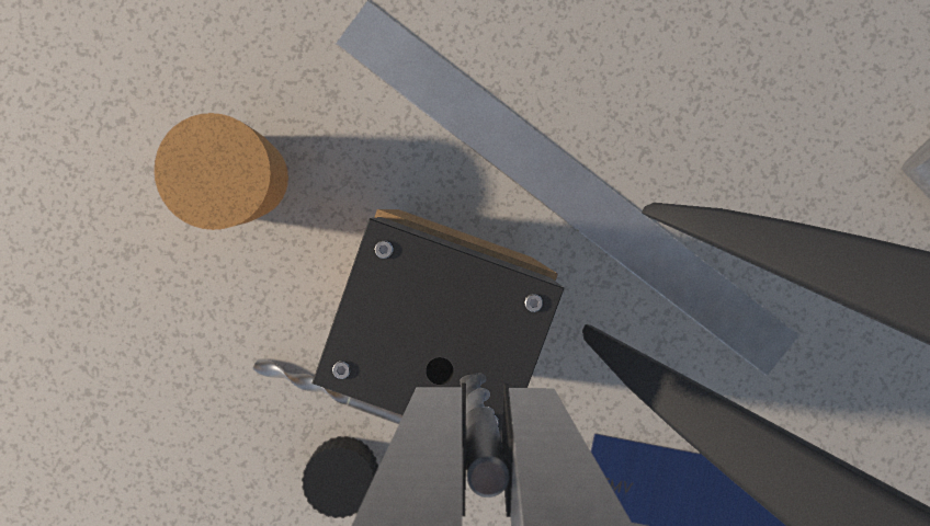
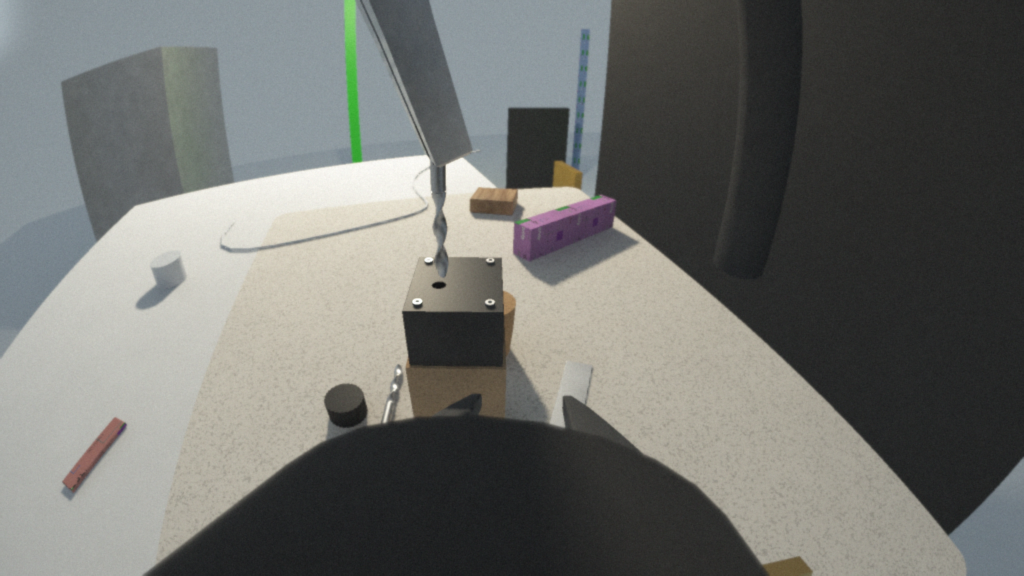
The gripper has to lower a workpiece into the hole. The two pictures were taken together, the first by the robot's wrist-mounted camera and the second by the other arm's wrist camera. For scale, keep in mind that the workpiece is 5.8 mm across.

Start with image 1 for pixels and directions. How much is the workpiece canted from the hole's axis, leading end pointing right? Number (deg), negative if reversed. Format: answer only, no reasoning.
-0.7

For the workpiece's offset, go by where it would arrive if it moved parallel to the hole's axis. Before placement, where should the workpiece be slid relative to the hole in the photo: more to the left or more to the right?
It should be slid more to the left.

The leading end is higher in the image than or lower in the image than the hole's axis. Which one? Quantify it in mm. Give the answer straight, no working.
0.1 mm lower
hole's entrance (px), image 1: (439, 371)
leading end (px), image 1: (473, 380)
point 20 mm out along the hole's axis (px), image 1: (437, 390)
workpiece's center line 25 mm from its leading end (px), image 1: (477, 408)
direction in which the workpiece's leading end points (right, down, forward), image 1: [-0.01, -0.08, 1.00]
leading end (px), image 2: (441, 274)
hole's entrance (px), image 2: (439, 285)
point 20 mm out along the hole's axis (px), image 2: (436, 242)
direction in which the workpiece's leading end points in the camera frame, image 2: [-0.04, 0.85, 0.53]
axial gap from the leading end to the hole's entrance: 9.3 mm
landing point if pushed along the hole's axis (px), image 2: (443, 293)
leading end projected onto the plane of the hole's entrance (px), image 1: (472, 371)

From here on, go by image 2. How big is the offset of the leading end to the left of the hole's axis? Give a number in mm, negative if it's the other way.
-1.5
